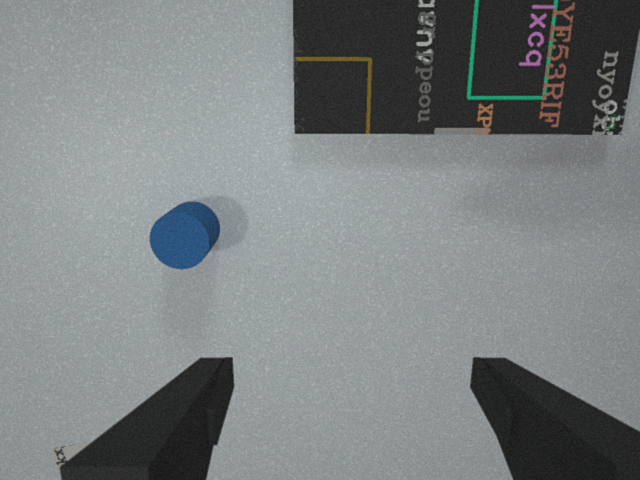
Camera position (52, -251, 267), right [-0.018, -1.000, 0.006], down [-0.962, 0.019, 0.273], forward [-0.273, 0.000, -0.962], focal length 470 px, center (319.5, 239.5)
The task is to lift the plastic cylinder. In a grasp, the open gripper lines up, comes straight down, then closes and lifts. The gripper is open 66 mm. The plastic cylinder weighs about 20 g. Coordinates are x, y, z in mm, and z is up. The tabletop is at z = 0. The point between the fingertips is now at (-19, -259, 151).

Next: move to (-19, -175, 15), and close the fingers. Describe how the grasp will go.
It's held firmly, and lifts cleanly.

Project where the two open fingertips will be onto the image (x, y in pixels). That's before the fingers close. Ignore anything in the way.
(123, 240) and (242, 240)

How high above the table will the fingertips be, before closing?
15 mm

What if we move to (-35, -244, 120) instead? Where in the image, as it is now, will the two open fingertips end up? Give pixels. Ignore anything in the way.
(208, 364) and (397, 364)

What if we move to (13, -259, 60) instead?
(263, 196) and (411, 196)

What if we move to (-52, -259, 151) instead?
(241, 468) and (463, 468)

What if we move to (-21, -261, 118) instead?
(257, 322) and (447, 323)
